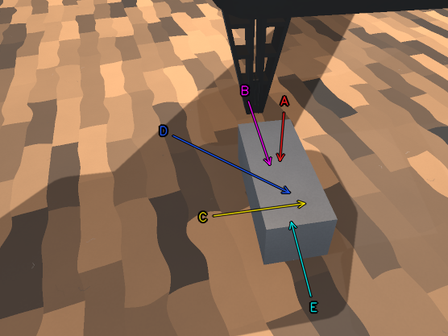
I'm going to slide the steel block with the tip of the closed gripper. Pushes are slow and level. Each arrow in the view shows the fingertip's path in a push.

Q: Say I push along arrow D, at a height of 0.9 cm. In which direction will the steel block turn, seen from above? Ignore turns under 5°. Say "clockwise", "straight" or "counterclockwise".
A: clockwise
